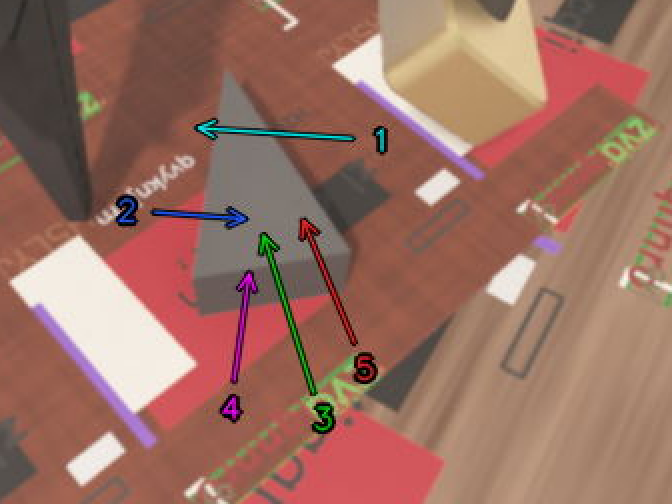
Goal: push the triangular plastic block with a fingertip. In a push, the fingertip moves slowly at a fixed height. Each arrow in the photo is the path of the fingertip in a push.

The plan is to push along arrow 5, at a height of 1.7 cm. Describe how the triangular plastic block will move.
It slides, and turns counterclockwise by about 20° (seen from above).
